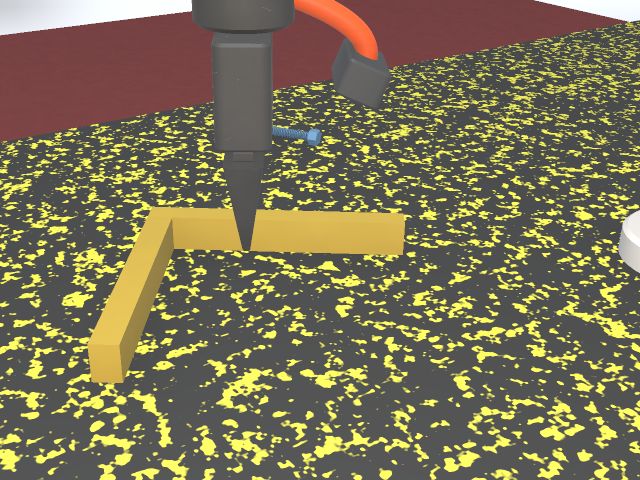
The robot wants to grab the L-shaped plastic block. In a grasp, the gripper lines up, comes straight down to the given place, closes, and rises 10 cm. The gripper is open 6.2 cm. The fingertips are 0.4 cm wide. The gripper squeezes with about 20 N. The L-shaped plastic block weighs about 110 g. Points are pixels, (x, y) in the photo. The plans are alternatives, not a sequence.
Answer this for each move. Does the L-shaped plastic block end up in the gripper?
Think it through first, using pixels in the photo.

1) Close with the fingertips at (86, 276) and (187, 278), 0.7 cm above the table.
Way in: clear.
The fingers overlap it by 1.6 cm from their tips.
Width at the pads: 1.6 cm
Once gripped, the pads press on it head-on.
Weight: about 110 g
Center of mass: (215, 256), 4.6 cm horizontally from the middle of where it's gripped
The pads can hold that.
Answer: Yes

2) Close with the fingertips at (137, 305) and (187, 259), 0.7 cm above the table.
Way in: a finger hits the L-shaped plastic block at (128, 283).
Answer: No

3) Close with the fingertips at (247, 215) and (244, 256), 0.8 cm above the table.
Way in: clear.
The fingers overlap it by 1.6 cm from their tips.
Width at the pads: 1.6 cm
Once gripped, the pads press on it head-on.
Weight: about 110 g
Center of mass: (215, 256), 4.2 cm horizontally from the middle of where it's gripped
The pads can hold that.
Answer: Yes

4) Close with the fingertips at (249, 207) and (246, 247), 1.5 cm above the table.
Way in: clear.
The fingers overlap it by 0.8 cm from their tips.
Width at the pads: 1.6 cm
Once gripped, the pads press on it head-on.
Weight: about 110 g
Center of mass: (215, 256), 4.4 cm horizontally from the middle of where it's gripped
The pads can hold that.
Answer: Yes

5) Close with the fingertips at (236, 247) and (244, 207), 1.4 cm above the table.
Way in: clear.
The fingers overlap it by 0.9 cm from their tips.
Width at the pads: 1.5 cm
Once gripped, the pads press on it head-on.
Weight: about 110 g
Center of mass: (215, 256), 4.1 cm horizontally from the middle of where it's gripped
The pads can hold that.
Answer: Yes

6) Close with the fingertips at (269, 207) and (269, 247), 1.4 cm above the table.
Way in: clear.
The fingers overlap it by 0.9 cm from their tips.
Width at the pads: 1.6 cm
Once gripped, the pads press on it head-on.
Weight: about 110 g
Center of mass: (215, 256), 5.0 cm horizontally from the middle of where it's gripped
The pads can hold that.
Answer: Yes

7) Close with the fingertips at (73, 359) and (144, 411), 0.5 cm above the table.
Way in: clear.
The fingers overlap it by 1.9 cm from their tips.
They meet a corner or a slope.
That's too steep for friction to hold.
Answer: No

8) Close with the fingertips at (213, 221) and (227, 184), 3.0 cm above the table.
Way in: clear.
Between the pads: nothing. They close 0.6 cm short of it.
Answer: No
